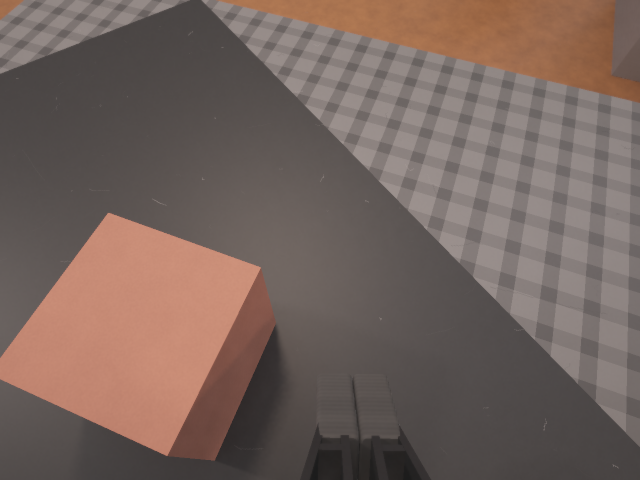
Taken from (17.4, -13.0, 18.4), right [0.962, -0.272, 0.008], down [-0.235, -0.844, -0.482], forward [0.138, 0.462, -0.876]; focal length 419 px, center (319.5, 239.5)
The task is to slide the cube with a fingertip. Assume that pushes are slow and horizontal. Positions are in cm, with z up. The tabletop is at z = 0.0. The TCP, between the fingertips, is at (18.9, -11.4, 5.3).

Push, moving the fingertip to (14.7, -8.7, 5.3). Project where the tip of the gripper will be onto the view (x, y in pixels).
(195, 347)

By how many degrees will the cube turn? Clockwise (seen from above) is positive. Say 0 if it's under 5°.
0

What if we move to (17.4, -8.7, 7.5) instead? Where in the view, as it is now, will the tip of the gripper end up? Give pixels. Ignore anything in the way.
(275, 300)

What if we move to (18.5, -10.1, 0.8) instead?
(324, 382)

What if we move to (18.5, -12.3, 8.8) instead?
(357, 417)

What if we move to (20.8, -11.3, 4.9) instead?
(406, 375)

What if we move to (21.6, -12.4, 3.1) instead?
(430, 412)

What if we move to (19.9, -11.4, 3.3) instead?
(374, 397)

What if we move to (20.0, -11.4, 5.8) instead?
(390, 382)

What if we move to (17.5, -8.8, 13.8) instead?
(244, 144)
